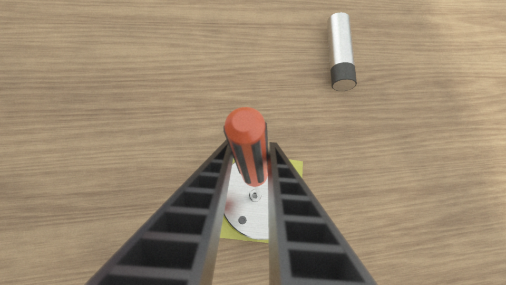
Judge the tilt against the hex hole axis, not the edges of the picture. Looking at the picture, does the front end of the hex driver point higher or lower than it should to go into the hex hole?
lower
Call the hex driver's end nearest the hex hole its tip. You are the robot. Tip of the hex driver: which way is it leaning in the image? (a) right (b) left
a
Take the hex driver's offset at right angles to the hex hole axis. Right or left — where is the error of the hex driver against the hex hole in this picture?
Right
